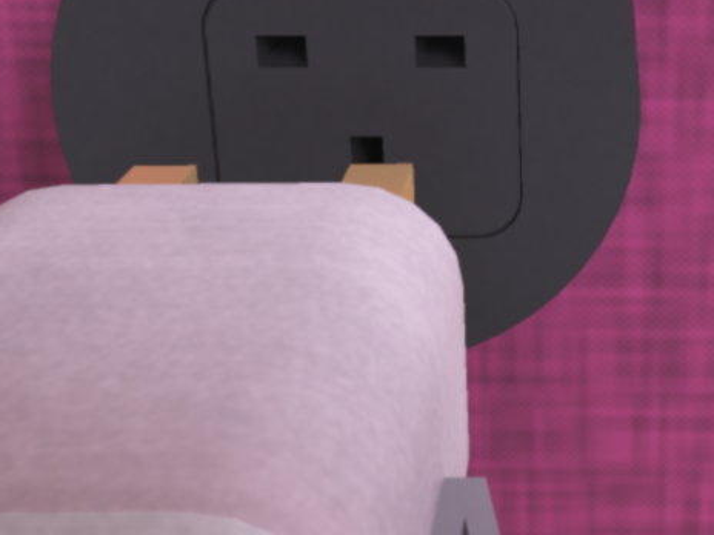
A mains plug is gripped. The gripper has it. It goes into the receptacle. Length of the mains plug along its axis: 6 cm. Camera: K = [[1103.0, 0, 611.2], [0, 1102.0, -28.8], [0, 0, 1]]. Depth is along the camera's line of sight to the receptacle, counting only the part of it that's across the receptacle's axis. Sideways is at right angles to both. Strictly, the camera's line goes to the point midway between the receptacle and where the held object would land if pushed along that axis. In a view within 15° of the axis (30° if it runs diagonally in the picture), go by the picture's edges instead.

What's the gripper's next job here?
It's lined up and straight, so push it straight in.
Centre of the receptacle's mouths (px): (365, 115)
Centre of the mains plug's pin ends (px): (282, 265)
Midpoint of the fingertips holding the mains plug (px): (151, 502)
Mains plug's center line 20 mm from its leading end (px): (220, 377)
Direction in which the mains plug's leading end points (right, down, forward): [-0.02, -0.23, 0.97]
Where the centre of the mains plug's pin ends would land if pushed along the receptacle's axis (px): (366, 115)
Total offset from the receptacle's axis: 0.3 mm
